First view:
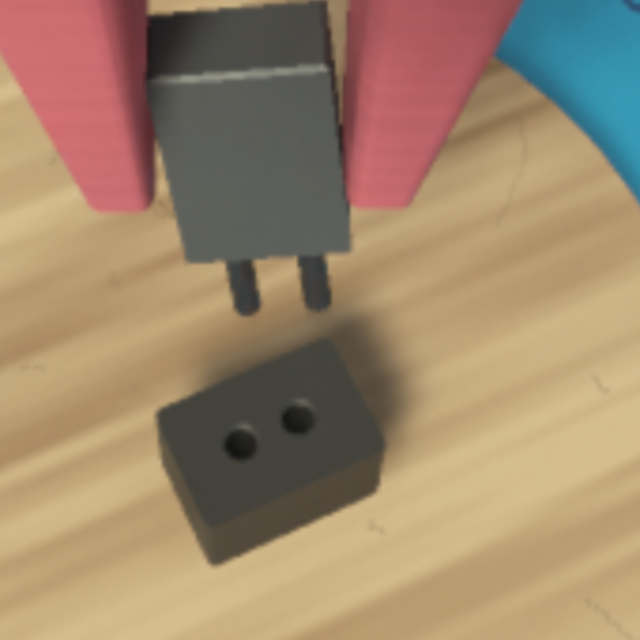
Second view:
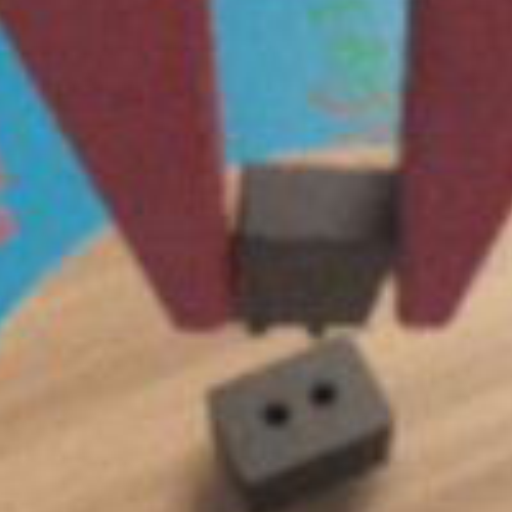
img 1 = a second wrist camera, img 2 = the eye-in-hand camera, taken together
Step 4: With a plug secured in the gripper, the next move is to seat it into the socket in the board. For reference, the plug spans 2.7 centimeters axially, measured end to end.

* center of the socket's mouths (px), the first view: [269, 429]
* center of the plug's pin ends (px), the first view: [282, 302]
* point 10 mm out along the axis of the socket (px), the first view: [270, 380]
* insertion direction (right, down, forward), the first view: [0.01, 0.52, 0.85]
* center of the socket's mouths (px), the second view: [299, 404]
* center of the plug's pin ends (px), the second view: [286, 328]
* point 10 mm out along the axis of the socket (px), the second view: [298, 357]
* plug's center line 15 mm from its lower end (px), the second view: [303, 266]
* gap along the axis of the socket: 19.2 mm
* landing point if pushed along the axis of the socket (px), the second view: [290, 424]
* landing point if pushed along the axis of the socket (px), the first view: [280, 405]
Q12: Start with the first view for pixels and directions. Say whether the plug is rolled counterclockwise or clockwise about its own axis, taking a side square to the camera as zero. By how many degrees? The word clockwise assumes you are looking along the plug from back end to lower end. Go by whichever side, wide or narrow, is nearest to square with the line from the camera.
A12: 7° clockwise
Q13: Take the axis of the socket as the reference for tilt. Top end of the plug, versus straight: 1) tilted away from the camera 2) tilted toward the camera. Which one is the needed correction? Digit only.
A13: 2
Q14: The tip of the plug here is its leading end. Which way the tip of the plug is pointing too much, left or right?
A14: It points too much to the right.
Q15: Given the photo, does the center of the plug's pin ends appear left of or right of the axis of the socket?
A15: right
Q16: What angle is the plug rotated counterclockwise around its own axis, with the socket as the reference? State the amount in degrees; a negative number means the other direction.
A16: -24
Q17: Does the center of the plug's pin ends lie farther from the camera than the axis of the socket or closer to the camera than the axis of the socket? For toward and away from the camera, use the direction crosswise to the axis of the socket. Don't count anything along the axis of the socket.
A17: farther
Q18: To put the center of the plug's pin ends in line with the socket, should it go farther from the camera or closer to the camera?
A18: closer
